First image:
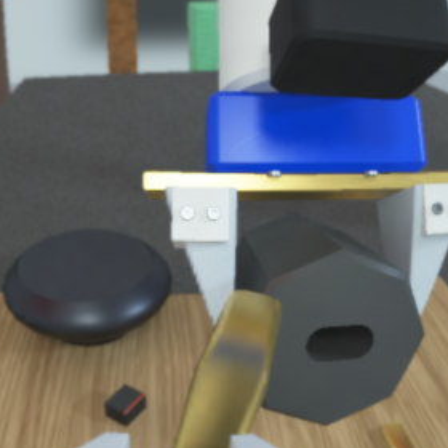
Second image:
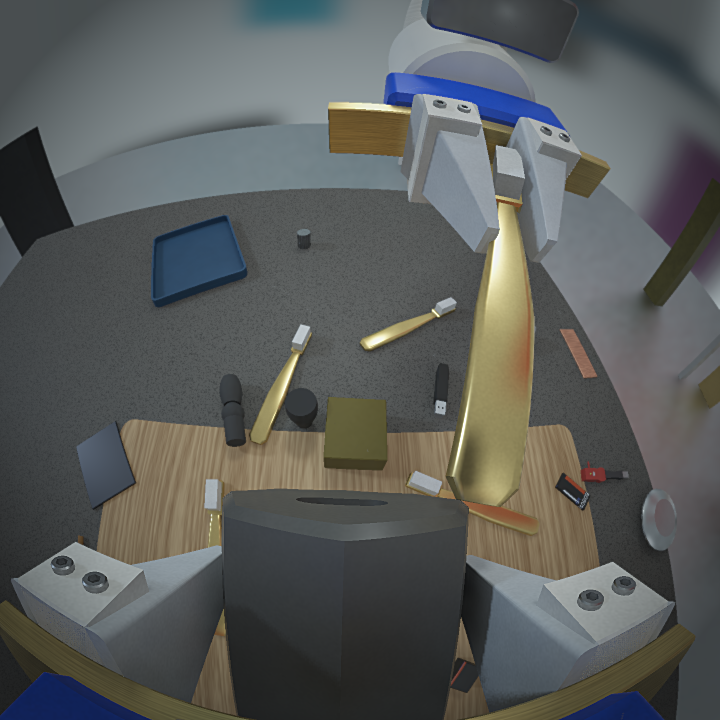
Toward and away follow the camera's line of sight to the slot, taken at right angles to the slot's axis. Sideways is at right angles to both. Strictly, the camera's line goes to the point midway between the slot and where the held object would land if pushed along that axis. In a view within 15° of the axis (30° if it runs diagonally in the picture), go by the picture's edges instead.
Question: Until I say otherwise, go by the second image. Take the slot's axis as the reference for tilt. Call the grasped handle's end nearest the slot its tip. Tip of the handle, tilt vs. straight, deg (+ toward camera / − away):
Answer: 7.6°

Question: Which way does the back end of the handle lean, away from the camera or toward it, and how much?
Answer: Away from the camera, 7.6 degrees.

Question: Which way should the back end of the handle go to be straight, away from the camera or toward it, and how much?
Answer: Toward the camera, 7.6 degrees.

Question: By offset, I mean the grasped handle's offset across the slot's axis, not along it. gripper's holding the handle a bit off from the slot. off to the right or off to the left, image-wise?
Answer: to the right

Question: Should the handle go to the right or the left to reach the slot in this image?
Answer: The left

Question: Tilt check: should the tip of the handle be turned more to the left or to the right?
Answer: right

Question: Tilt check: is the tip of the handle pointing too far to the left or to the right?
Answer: left

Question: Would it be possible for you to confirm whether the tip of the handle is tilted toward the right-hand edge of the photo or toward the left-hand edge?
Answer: It is tilted toward the left-hand edge.

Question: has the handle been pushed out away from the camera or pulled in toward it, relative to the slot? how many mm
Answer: pulled in toward the camera, 11.2 mm

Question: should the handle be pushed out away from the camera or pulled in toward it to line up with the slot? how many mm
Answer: pushed out away from the camera, 11.2 mm
